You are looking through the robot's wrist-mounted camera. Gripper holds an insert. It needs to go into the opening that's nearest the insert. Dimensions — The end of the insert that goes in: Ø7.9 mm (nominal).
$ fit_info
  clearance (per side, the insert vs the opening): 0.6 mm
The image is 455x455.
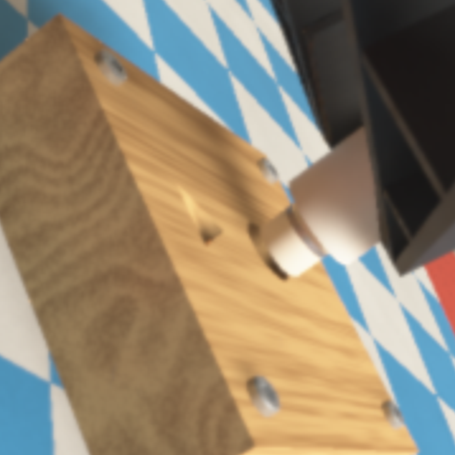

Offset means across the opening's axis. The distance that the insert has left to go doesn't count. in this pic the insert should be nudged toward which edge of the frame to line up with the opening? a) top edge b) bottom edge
a

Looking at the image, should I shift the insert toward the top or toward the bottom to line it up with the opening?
Shift it toward the top of the image.

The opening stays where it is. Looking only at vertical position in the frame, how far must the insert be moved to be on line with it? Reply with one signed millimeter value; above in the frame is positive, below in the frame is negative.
+0.7 mm

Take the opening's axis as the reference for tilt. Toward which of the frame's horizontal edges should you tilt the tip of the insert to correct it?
Toward the top edge

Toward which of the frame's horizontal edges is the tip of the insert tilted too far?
Toward the bottom edge
